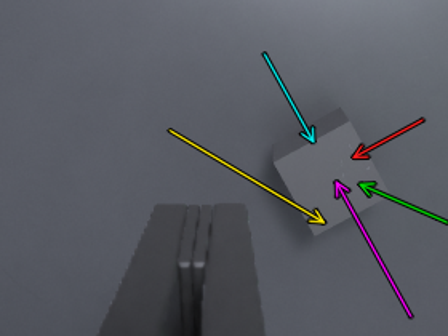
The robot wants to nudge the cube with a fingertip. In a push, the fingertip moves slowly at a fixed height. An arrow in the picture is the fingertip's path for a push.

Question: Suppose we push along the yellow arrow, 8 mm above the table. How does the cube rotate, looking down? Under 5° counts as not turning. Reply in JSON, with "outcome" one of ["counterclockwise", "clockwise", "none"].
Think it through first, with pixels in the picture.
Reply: The push goes from [169, 130] to [323, 222].
In the picture, it goes mostly right.
The center of mass is at [328, 168].
The push's line passes below the center of mass.
Pushing right, below the center of mass, turns it counterclockwise.
Answer: {"outcome": "counterclockwise"}
